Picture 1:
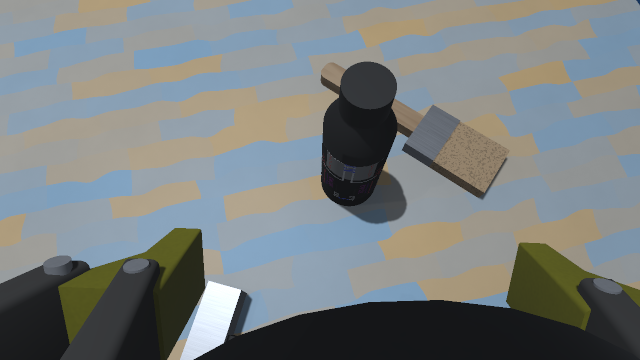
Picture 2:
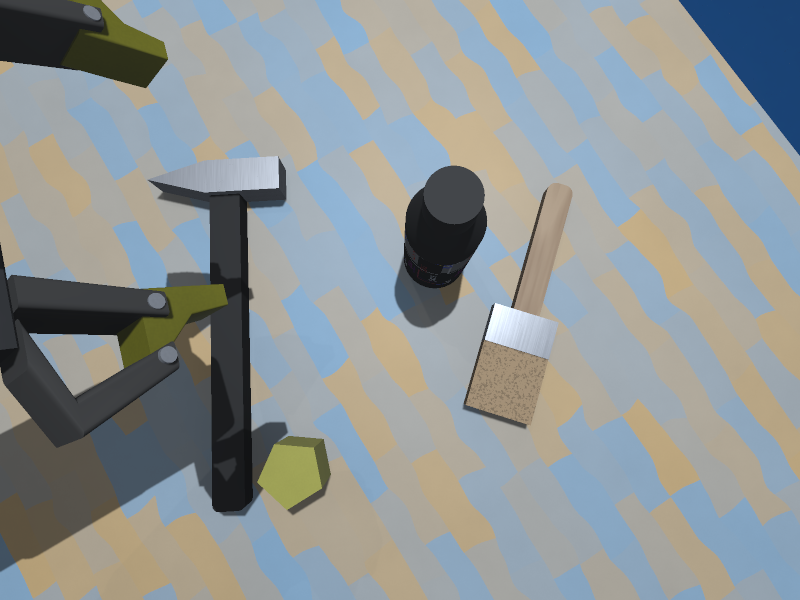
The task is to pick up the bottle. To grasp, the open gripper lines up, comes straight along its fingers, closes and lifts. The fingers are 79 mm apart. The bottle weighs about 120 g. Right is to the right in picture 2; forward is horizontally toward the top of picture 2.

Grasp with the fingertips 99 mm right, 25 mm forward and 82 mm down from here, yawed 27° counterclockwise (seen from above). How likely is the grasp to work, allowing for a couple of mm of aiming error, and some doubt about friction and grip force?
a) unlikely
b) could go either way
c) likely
c
